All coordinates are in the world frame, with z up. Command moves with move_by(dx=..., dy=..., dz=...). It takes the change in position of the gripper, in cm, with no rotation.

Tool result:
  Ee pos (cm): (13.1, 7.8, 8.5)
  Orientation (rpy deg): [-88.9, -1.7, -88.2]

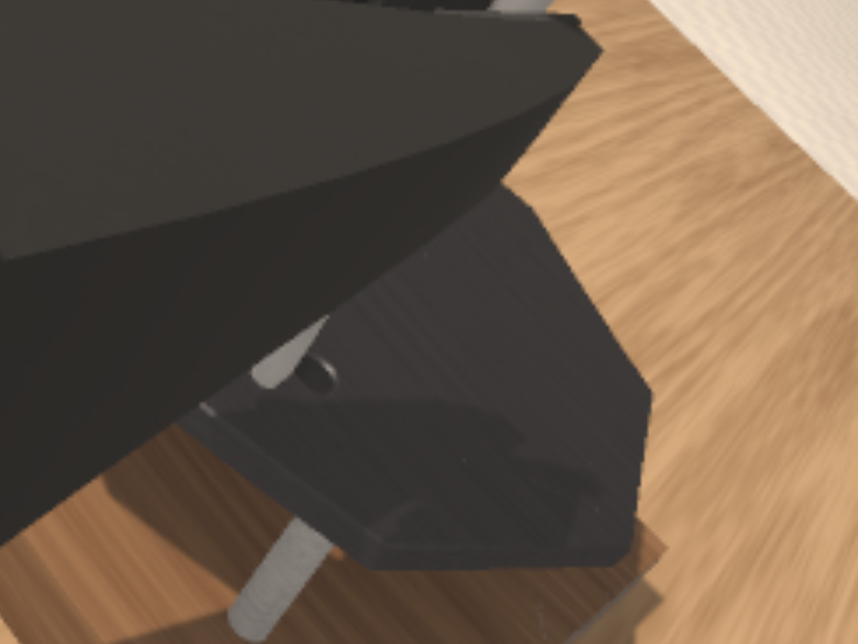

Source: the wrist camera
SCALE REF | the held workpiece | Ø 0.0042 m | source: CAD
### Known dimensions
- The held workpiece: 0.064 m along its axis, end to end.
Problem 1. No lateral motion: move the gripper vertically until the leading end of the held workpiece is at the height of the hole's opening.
move_by(dx=0.0, dy=0.0, dz=-0.4)
